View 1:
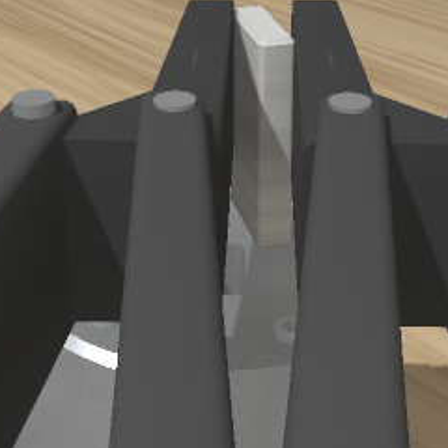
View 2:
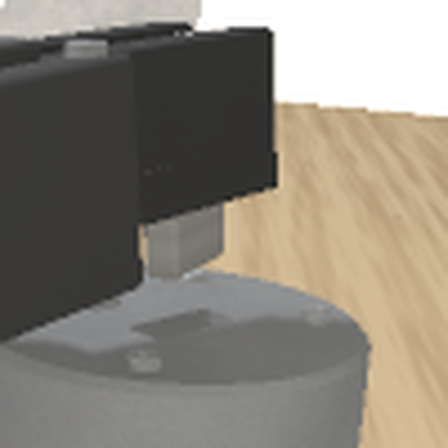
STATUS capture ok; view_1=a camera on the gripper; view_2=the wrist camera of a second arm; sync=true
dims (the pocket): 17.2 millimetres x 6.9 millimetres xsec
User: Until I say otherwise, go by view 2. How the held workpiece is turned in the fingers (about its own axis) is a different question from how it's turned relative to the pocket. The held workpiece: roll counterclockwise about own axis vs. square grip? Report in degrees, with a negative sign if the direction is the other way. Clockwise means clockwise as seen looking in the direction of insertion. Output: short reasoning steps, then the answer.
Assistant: Across its tip, its midline runs from (174, 265) to (198, 267)
Square in the fingers, that would run from (177, 264) to (196, 268)
So it's rolled about 17° counterclockwise
Answer: 17

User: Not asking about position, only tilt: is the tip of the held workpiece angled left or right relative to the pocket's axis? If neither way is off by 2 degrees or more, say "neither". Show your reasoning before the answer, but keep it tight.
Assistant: Tip at (186, 266)
10 mm back along its center line: (184, 198)
If it were straight, that would be at (191, 198)
The difference has a component of 7.6 px left
At about 7.17 px/mm, that's 7.6 / 7.17 = 1.1 mm
Its rear end leans asin(1.1 / 10) = 6° that way, so its tip points right
Answer: Right

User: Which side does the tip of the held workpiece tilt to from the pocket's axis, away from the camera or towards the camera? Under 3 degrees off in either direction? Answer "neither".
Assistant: neither

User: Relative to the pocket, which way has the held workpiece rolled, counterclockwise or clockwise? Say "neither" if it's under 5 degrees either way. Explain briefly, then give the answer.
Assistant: Across its tip, its midline runs from (174, 265) to (198, 267)
Matched to the pocket, that would run from (177, 264) to (196, 268)
So it's rolled about 17° counterclockwise
Answer: Counterclockwise

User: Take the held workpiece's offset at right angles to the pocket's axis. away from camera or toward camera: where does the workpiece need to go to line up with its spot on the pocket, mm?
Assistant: away from camera, 7.4 mm
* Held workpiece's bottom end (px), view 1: (260, 224)
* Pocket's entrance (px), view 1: (223, 267)
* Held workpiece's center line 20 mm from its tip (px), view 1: (261, 104)
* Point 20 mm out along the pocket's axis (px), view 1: (234, 152)
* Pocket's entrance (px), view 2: (182, 323)
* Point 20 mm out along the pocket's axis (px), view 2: (192, 192)
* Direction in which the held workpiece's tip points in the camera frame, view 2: [0.02, 0.90, 0.44]
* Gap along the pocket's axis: 10.8 mm
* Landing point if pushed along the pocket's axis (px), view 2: (181, 338)
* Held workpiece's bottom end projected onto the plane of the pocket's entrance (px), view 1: (254, 287)
